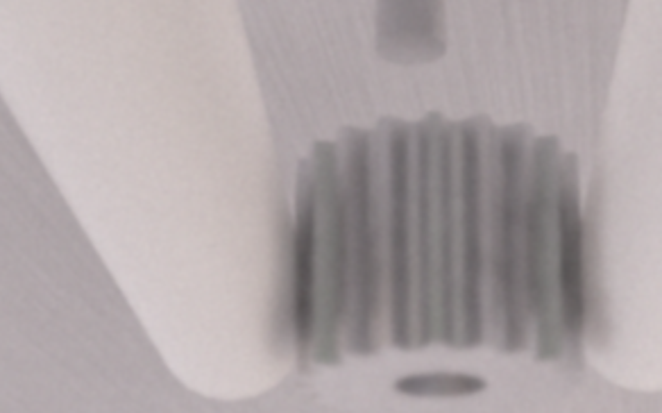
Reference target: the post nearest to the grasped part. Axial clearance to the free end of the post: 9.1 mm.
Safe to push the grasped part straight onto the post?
No. Move the grasped part 2 mm to the left and 4 mm nearer to the camera. Then push it straight on.
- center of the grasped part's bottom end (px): [437, 171]
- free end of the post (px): [411, 49]
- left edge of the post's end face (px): [375, 50]
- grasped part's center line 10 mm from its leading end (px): [438, 287]
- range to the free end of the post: 14.5 cm
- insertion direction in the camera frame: [-0.01, -0.99, 0.12]
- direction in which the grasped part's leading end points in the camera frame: [-0.01, -0.99, 0.13]
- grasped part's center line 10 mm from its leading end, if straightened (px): [439, 287]
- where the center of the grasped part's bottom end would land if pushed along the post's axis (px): [435, 68]
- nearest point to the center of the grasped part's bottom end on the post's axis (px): [412, 155]
